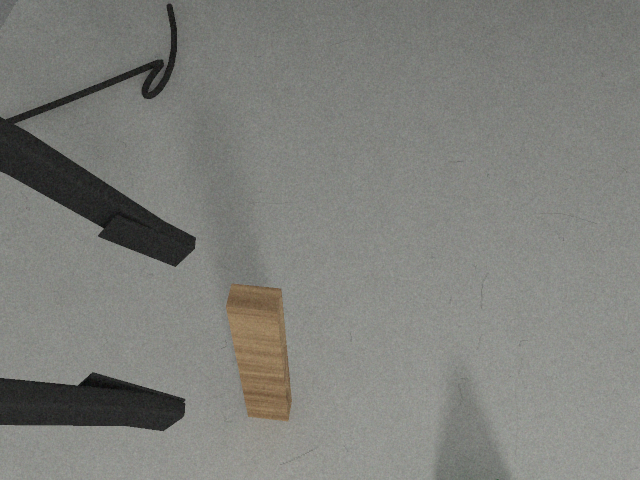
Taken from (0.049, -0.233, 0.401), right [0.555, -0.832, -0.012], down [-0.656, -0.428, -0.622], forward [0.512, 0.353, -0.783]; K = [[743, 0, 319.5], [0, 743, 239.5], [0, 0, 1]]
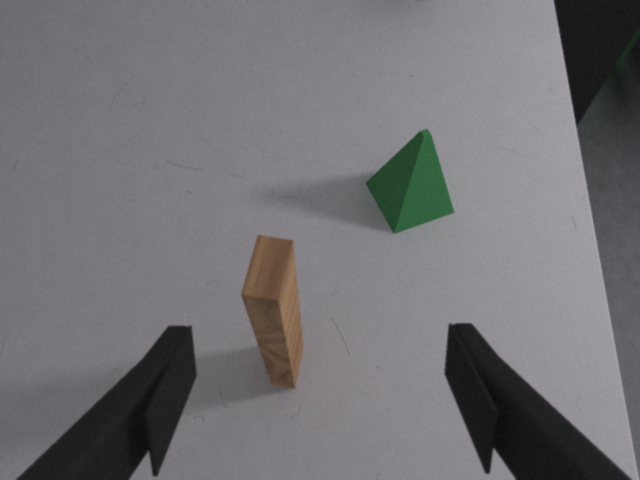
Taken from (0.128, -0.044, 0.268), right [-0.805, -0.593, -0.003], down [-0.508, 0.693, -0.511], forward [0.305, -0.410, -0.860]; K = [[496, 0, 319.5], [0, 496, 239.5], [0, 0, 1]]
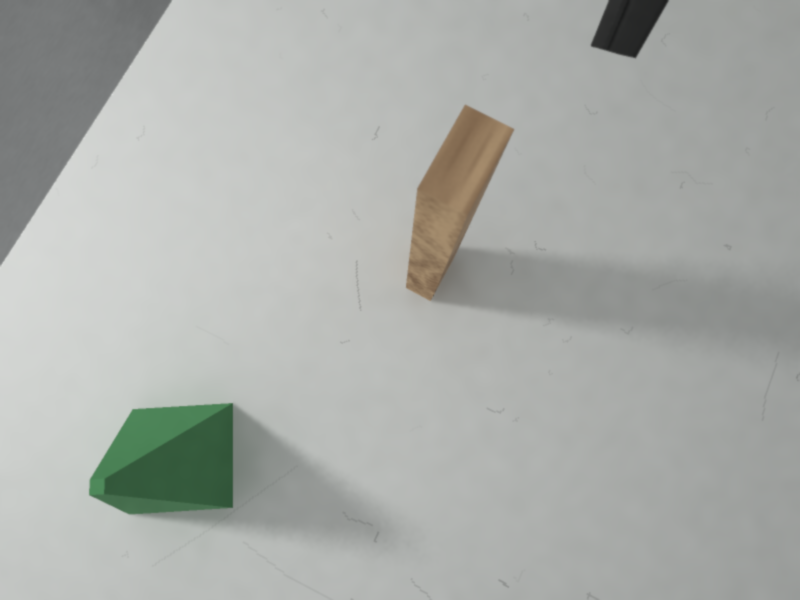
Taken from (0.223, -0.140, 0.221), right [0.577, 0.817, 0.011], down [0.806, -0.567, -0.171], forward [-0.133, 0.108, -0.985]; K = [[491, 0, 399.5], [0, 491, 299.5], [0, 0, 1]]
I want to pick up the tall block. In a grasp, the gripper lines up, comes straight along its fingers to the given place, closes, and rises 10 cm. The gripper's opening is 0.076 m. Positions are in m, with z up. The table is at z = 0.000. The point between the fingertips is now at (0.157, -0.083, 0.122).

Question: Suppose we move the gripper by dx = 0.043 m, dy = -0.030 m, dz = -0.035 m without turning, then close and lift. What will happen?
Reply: It's held firmly, and lifts cleanly.

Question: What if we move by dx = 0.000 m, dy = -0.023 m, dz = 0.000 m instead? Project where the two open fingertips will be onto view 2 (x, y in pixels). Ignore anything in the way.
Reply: (245, 293) and (481, 291)

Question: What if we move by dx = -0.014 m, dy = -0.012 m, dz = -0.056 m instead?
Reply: (271, 393) and (461, 391)

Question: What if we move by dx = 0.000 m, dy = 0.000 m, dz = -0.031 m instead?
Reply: (214, 379) and (427, 377)

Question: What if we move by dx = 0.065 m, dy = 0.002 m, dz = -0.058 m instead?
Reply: (112, 311) and (284, 310)

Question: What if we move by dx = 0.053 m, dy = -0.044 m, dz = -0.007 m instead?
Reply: (179, 187) and (377, 186)

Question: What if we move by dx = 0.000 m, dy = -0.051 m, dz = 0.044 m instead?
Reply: (291, 149) and (574, 147)

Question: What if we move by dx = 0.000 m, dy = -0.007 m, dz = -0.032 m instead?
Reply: (227, 364) and (436, 362)
